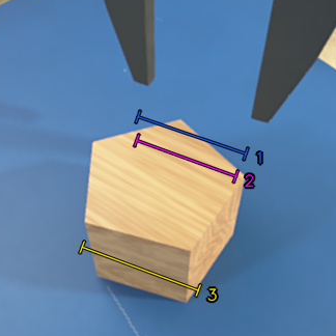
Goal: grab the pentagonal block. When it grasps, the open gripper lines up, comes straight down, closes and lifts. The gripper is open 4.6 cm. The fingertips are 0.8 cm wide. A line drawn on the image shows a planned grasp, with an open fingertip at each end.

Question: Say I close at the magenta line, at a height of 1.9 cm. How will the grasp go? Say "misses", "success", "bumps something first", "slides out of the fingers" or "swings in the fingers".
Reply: slides out of the fingers
